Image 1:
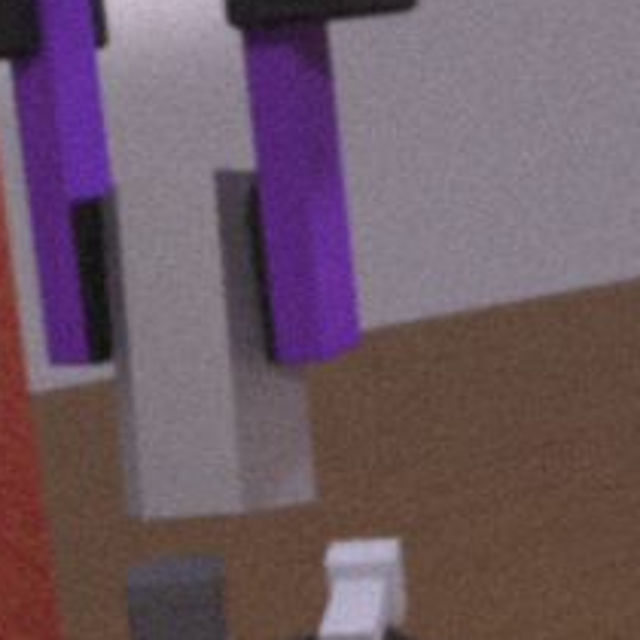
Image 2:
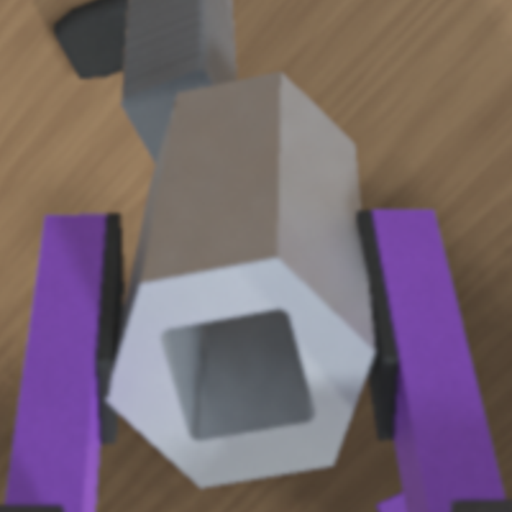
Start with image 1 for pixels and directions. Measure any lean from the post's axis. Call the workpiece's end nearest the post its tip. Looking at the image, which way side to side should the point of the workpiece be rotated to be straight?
Right

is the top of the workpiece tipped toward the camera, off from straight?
no

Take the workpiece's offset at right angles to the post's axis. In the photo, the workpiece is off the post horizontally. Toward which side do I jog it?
The left side

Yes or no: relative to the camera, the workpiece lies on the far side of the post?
No
